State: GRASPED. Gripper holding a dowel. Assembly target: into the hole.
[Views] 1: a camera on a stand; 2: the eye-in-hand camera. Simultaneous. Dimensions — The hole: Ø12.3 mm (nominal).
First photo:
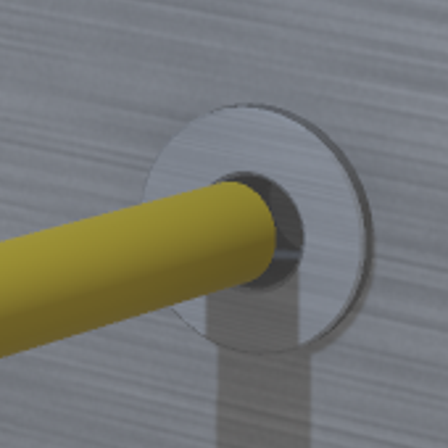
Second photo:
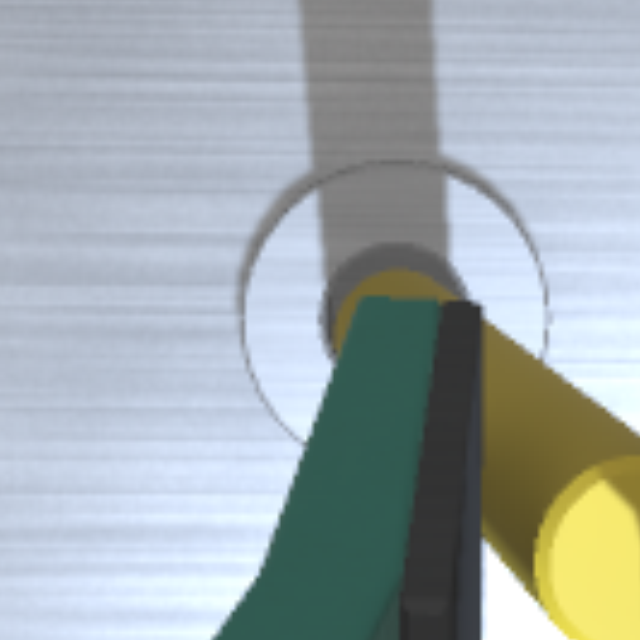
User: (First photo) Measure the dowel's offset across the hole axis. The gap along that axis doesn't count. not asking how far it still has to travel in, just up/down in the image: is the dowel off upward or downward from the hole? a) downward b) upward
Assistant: b
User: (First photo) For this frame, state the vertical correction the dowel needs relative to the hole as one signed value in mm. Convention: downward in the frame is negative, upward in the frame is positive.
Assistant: -0.7 mm
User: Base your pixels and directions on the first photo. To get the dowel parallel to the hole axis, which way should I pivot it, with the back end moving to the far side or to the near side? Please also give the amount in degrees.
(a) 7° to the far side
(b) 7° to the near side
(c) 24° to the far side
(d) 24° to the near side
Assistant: b
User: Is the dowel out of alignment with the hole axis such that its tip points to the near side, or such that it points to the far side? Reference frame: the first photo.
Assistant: near side
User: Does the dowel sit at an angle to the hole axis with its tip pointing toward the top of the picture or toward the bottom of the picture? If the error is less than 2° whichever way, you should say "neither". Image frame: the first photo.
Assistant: down
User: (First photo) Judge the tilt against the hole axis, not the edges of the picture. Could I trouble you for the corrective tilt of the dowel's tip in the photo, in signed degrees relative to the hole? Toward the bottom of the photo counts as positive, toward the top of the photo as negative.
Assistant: -5°
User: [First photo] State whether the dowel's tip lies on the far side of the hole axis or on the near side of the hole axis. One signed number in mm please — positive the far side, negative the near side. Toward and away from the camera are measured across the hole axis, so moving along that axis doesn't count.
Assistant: -0.4
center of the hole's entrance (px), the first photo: (248, 233)
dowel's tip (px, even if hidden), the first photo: (237, 231)
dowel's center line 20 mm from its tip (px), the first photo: (123, 264)
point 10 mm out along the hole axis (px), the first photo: (206, 252)
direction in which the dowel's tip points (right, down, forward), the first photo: [0.59, -0.24, 0.77]
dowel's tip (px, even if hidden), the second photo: (396, 332)
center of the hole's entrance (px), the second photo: (395, 318)
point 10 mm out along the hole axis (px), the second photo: (395, 335)
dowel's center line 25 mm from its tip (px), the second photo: (446, 380)
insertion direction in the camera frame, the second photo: [-0.07, 0.02, 1.00]
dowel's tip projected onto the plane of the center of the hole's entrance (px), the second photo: (396, 327)
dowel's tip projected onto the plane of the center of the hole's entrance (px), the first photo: (249, 226)
